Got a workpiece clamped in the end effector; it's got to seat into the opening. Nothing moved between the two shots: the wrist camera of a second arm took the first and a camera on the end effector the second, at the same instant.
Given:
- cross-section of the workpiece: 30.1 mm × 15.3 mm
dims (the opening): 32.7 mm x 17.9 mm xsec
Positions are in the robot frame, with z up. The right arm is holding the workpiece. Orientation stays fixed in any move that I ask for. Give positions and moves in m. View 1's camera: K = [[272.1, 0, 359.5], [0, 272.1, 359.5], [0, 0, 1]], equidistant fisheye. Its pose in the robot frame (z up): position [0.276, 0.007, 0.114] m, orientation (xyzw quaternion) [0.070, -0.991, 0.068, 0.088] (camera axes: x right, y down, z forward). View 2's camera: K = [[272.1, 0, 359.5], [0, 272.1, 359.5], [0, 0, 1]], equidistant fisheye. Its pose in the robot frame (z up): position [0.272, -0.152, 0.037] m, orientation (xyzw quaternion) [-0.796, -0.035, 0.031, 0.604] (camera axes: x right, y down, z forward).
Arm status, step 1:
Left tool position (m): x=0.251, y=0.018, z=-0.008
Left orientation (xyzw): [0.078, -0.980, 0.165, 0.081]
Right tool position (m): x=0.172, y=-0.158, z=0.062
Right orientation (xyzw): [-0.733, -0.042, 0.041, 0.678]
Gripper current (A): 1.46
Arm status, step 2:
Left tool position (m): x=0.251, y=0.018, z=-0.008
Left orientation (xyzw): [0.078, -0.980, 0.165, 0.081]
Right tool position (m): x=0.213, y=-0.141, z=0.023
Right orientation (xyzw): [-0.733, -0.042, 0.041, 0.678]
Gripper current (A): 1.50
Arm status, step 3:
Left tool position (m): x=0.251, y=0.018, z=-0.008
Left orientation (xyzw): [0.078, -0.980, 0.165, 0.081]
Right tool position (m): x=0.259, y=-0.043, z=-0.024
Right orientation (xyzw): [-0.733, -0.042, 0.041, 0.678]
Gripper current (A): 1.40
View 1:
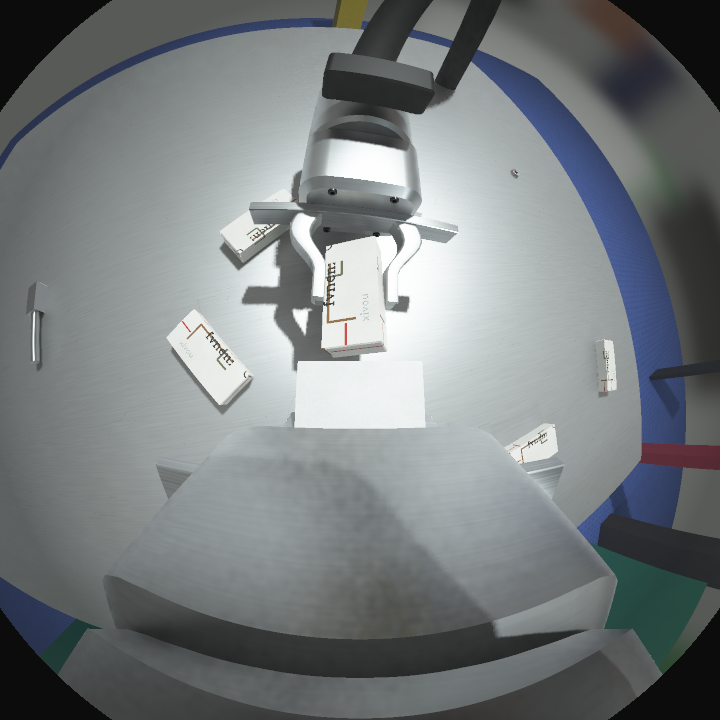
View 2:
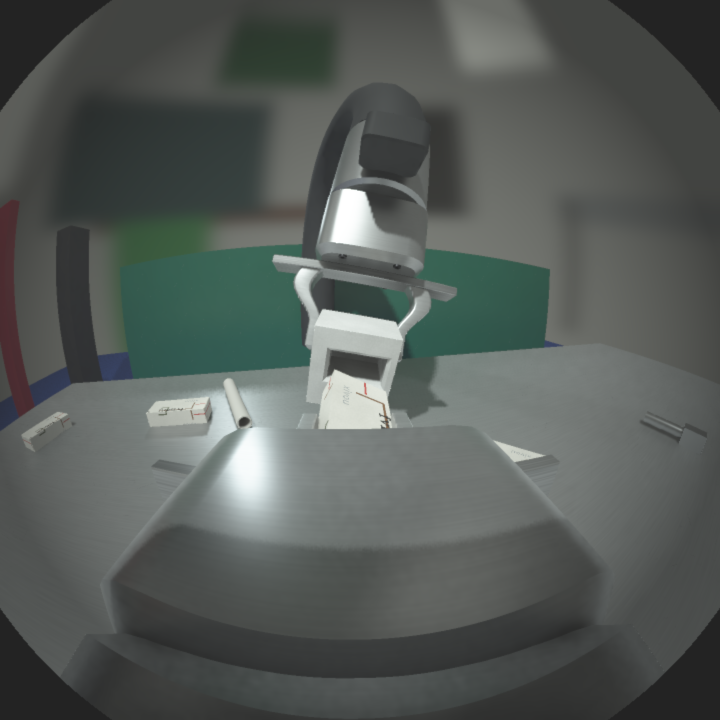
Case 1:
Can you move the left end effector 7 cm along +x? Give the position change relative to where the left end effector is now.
x=0.070, y=0.000, z=0.000
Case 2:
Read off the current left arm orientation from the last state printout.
[0.078, -0.980, 0.165, 0.081]
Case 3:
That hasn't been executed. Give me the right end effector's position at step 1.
x=0.172, y=-0.158, z=0.062
